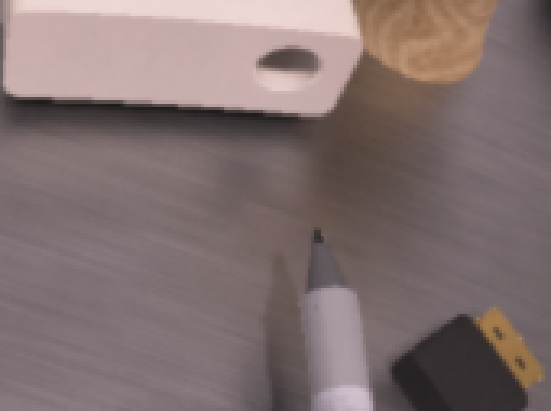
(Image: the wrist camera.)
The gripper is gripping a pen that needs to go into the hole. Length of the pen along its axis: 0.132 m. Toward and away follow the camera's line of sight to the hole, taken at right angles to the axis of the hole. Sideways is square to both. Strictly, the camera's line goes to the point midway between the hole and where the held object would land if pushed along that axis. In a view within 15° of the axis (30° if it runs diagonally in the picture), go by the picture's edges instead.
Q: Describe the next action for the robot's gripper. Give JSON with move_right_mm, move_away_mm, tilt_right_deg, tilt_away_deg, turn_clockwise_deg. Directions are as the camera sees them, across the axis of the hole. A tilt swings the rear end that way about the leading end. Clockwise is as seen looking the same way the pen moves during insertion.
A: {"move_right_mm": 0.0, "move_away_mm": 0.4, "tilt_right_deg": 0, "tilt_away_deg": 0, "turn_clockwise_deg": 0}
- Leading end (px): (316, 228)
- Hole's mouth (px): (288, 69)
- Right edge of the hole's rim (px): (320, 65)
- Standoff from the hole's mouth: 37 mm
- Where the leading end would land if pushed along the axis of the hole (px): (288, 68)
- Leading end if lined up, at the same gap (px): (317, 229)
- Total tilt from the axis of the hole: 1 degree
